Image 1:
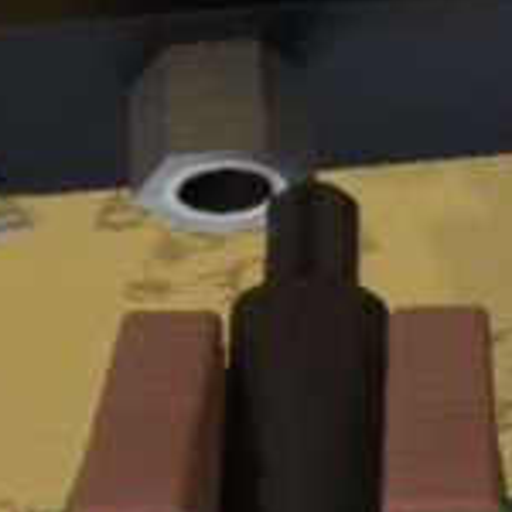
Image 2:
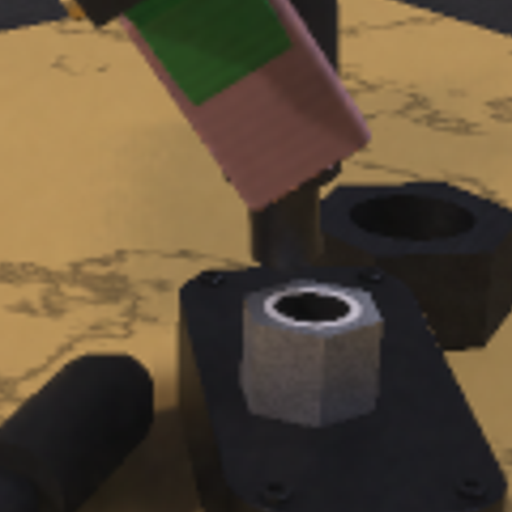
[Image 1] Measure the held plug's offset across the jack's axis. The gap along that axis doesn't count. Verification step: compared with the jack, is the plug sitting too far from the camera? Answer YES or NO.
NO
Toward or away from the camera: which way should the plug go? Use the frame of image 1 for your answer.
Away from the camera
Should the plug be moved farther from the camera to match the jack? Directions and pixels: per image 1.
Yes
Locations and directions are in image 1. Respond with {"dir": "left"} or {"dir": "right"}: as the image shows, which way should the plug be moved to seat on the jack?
{"dir": "left"}
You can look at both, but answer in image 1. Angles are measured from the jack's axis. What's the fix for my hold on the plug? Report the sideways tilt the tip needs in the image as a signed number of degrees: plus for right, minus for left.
-5°
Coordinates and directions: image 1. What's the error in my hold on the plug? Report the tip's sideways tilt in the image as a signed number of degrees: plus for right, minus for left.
5°
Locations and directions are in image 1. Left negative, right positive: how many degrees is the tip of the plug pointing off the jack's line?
5°
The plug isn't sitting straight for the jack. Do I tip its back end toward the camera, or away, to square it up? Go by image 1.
Away
